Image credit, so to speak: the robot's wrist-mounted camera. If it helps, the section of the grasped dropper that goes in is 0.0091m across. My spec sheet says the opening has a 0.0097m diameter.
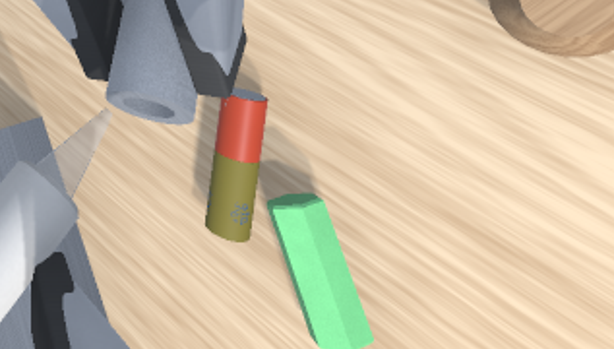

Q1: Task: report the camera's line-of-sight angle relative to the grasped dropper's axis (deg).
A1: 74 deg
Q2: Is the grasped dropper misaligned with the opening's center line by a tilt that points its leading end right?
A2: Yes
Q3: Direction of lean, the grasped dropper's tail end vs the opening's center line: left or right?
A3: Left
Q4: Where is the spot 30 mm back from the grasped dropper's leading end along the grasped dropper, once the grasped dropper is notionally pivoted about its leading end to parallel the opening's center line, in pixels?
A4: (76, 274)
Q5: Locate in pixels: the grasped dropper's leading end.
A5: (109, 111)
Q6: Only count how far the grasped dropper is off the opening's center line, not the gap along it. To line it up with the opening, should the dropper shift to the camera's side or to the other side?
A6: the camera's side
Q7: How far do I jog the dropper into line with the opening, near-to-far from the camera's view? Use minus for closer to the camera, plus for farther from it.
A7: -6 mm
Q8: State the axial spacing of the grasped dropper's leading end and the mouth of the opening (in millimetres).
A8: 1 mm
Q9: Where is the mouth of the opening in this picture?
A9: (148, 108)
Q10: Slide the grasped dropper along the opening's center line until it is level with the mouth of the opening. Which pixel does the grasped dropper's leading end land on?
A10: (110, 106)
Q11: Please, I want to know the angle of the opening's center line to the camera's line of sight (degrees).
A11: 74 deg
